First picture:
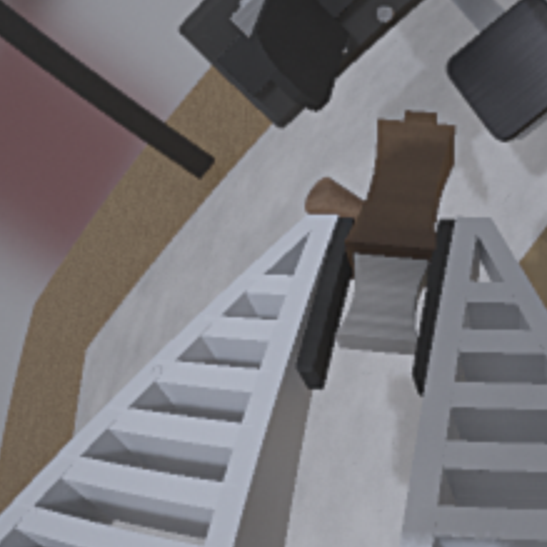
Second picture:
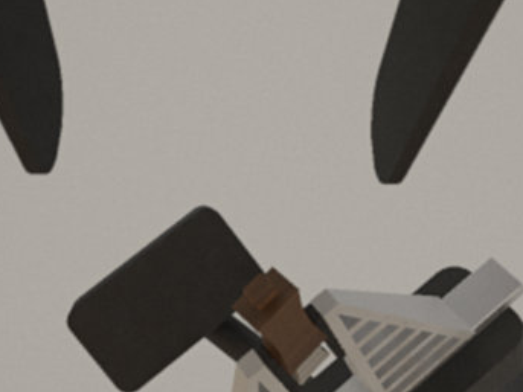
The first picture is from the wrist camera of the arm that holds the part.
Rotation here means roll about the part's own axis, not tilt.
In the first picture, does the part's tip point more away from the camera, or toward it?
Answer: Away
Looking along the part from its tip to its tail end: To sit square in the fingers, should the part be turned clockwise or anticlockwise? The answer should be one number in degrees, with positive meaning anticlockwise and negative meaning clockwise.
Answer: -7
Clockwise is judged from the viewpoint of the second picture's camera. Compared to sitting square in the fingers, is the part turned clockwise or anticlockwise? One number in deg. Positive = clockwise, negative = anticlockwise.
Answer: -7
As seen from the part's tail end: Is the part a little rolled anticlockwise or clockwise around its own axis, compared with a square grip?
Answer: Clockwise
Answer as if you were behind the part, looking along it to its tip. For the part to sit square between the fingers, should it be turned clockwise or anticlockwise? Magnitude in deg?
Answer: 7 degrees anticlockwise
